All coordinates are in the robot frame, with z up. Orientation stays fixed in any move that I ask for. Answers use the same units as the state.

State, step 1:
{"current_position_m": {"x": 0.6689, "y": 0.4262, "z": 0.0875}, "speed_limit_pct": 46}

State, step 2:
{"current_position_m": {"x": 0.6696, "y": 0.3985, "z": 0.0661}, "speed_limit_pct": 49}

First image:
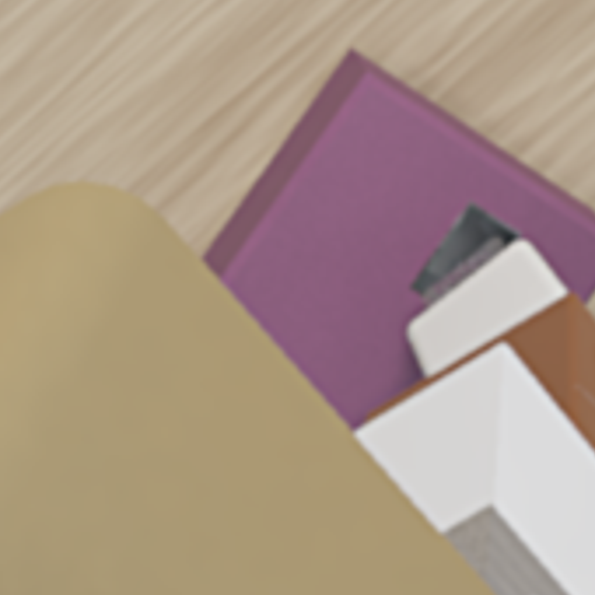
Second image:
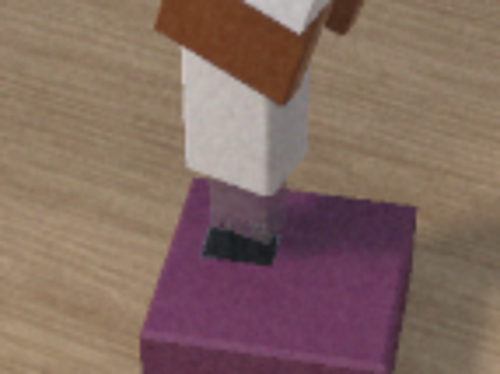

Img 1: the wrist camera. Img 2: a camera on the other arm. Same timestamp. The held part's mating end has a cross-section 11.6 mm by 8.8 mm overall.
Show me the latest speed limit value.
49%
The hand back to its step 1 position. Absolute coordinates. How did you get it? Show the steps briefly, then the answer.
Now at {"x": 0.6696, "y": 0.3985, "z": 0.0661}
Move by {"x": -0.0007, "y": 0.0277, "z": 0.0214}
x: 0.6696 - 0.0007 = 0.6689
y: 0.3985 + 0.0277 = 0.4262
z: 0.0661 + 0.0214 = 0.0875
=> {"x": 0.6689, "y": 0.4262, "z": 0.0875}
